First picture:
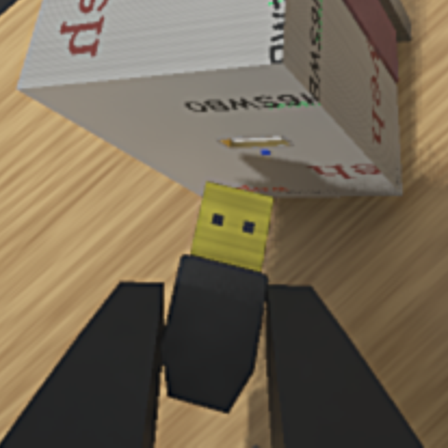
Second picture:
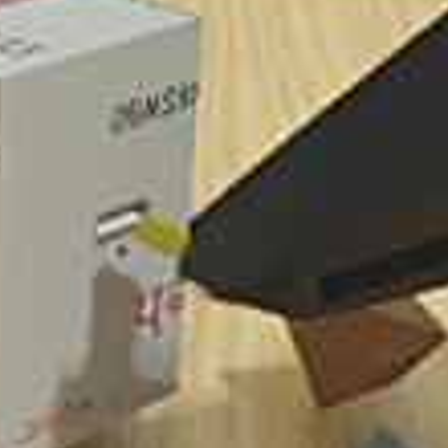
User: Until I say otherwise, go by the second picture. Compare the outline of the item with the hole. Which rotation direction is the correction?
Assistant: Counterclockwise

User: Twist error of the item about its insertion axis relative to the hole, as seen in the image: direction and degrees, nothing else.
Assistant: clockwise 26°

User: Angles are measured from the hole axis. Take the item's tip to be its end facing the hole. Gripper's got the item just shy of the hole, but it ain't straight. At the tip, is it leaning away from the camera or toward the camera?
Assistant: Away

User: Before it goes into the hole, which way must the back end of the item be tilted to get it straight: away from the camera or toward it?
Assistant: The back end must be tilted 6° away from the camera.

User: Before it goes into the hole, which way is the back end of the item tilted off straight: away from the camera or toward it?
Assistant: The back end is tilted 6° toward the camera.

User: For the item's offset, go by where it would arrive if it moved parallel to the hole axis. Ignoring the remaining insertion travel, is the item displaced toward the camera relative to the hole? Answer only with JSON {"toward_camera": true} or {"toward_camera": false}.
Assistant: {"toward_camera": true}

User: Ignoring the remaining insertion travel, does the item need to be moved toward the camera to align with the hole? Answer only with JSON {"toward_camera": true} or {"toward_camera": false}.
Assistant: {"toward_camera": false}

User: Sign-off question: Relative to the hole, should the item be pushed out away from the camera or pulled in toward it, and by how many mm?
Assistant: Out away from the camera, 2.0 mm

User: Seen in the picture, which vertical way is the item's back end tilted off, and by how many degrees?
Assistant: Down, 4°

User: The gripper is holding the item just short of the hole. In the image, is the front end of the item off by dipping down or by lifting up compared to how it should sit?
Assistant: up
